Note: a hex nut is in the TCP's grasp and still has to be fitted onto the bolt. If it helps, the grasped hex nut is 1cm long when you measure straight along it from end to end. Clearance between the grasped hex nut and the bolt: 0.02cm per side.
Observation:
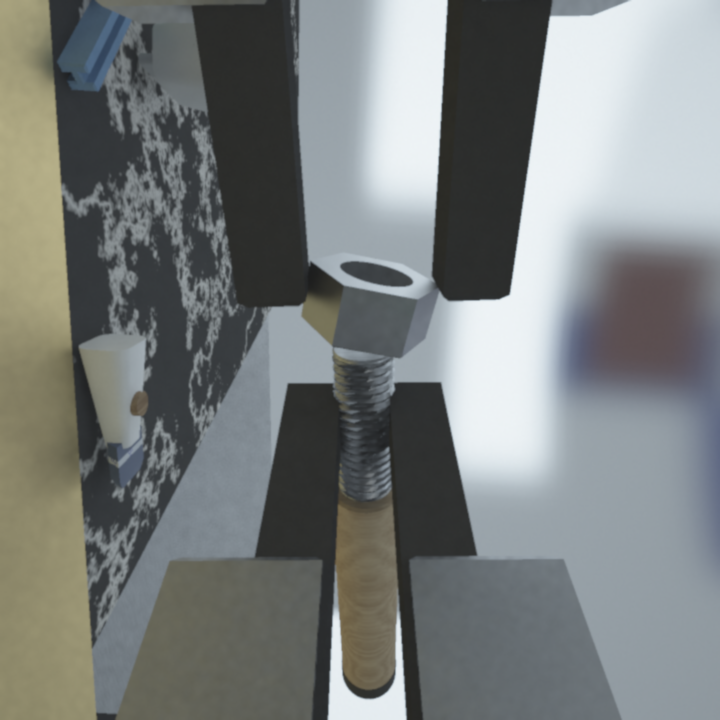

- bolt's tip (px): (363, 347)
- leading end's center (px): (363, 329)
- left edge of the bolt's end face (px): (332, 347)
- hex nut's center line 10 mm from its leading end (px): (376, 274)
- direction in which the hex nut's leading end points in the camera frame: [-0.21, 0.87, 0.44]
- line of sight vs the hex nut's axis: 68°
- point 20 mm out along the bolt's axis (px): (361, 238)
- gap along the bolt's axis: 5.0 mm
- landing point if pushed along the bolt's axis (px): (364, 354)

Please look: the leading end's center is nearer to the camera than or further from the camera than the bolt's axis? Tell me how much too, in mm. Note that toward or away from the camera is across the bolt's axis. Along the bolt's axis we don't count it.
nearer, 3.0 mm

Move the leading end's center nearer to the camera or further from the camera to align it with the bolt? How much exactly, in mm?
further, 3.0 mm

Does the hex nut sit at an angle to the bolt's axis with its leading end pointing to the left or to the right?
left
